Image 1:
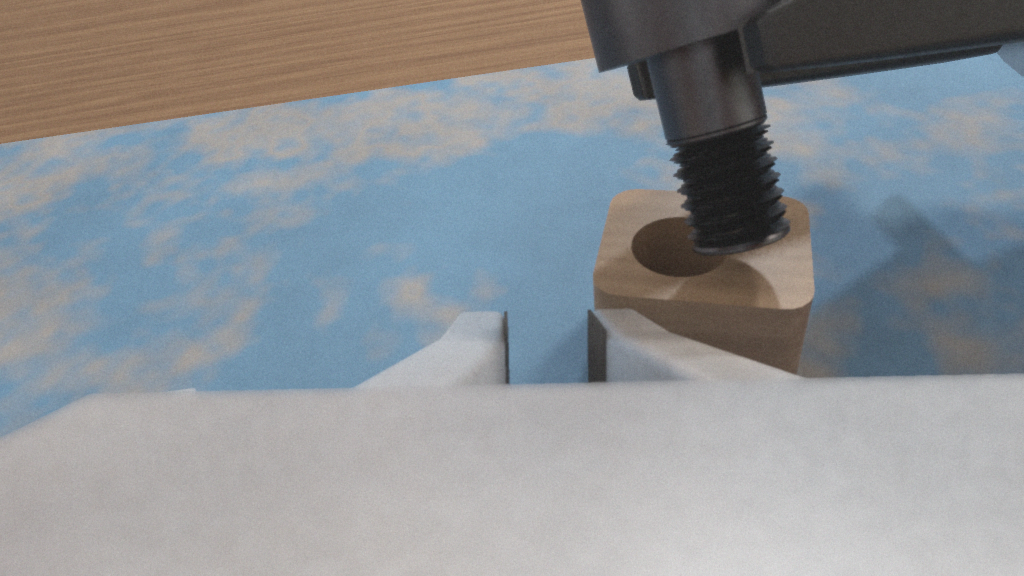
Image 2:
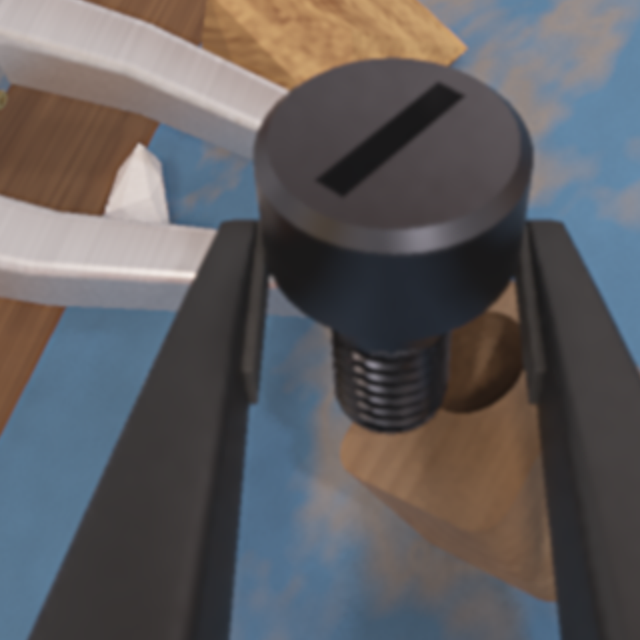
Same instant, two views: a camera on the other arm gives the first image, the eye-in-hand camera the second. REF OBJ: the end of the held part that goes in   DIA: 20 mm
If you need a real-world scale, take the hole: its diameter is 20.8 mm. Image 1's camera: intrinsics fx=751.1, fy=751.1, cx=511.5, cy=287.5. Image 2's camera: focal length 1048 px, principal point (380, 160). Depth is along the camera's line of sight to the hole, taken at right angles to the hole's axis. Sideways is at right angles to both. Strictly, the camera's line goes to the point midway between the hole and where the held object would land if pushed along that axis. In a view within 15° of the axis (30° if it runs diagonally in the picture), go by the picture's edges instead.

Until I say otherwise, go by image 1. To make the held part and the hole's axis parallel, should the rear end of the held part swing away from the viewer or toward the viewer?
Toward
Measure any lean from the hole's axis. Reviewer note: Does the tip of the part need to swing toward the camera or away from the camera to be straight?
The tip needs to swing 25° away from the camera.
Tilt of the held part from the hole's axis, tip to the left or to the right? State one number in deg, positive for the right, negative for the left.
17
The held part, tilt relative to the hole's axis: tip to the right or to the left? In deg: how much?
Right, 17 degrees
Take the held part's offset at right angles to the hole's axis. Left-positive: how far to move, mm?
12.3 mm
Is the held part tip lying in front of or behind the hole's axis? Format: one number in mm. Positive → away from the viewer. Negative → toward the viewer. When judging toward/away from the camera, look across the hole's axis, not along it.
-6.9
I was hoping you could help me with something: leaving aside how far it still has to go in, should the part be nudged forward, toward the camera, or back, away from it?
back
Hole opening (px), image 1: (679, 245)
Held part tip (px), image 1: (740, 241)
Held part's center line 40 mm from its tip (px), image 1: (696, 39)
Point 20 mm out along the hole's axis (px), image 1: (683, 167)
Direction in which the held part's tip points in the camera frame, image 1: [0.28, 0.94, 0.22]
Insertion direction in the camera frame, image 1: [0.11, 0.74, 0.66]
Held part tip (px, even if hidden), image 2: (390, 387)
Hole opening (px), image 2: (474, 361)
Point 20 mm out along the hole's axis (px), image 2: (421, 299)
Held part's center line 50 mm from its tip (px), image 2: (392, 184)
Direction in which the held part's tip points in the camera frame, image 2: [0.00, 0.72, 0.69]
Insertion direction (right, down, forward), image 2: [0.50, 0.63, 0.60]
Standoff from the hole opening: 7.7 mm
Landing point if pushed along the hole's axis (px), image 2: (411, 409)
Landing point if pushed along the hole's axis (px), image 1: (737, 270)
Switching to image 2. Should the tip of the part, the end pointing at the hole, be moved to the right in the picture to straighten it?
Yes
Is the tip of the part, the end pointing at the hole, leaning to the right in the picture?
No
